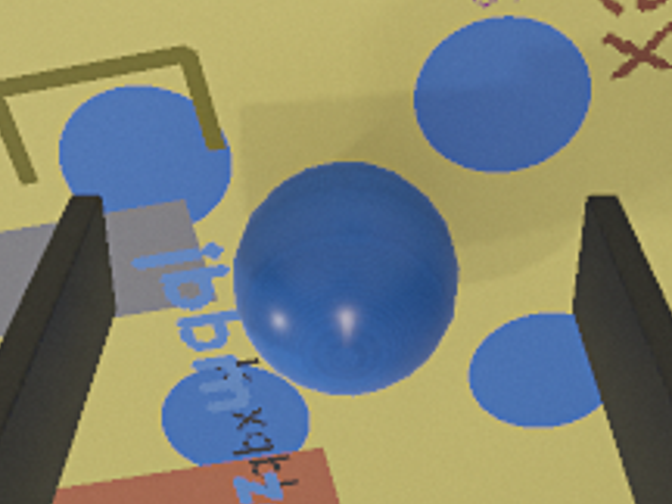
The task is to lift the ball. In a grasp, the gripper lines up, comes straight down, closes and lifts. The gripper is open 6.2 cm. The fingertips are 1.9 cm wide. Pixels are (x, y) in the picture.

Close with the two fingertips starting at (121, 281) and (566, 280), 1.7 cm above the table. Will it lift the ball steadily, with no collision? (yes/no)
yes
